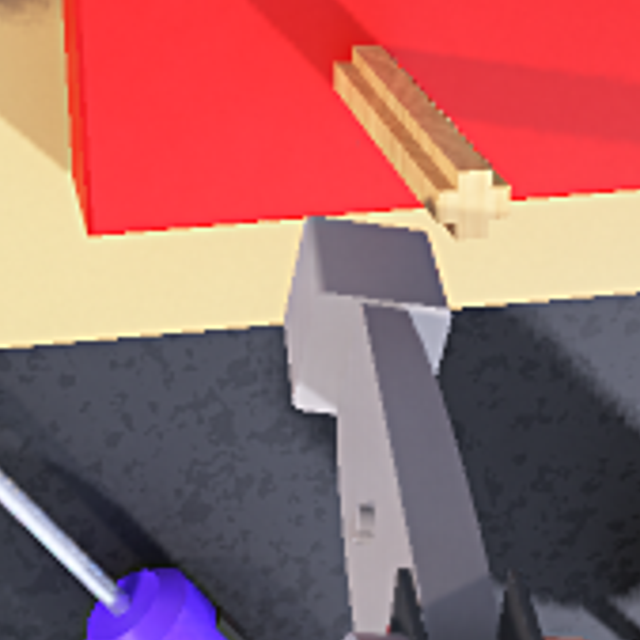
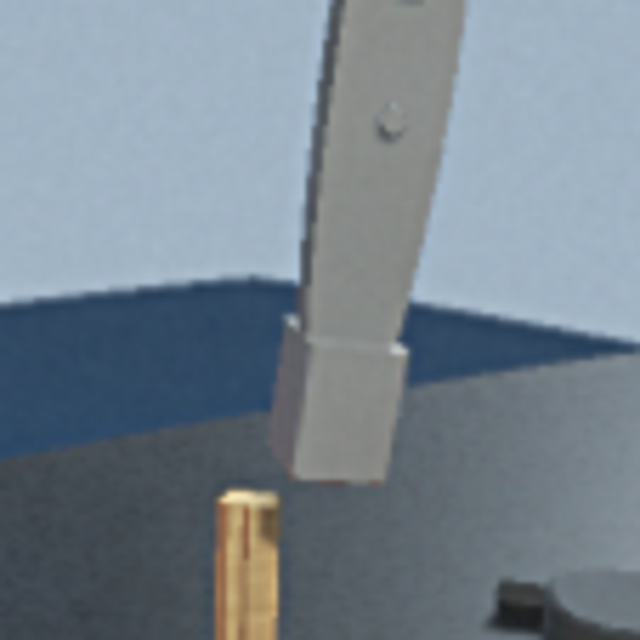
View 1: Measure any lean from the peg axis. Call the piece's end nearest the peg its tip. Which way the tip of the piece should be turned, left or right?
It should be turned to the left.

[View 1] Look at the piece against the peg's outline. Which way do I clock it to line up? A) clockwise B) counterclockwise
B

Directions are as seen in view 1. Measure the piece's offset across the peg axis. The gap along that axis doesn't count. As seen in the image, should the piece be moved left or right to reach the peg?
Right

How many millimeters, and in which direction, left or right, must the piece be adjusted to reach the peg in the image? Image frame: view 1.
11.5 mm, right

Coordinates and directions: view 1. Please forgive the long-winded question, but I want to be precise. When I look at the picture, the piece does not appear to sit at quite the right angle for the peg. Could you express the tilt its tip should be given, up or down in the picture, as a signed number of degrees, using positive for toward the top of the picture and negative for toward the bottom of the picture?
-4.0°

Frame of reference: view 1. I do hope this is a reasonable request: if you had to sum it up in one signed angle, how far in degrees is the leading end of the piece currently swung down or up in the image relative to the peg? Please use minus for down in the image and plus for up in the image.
+4.0°

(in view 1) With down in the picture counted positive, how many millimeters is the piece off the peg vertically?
3.6 mm

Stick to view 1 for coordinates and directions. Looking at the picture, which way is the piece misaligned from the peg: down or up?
Down
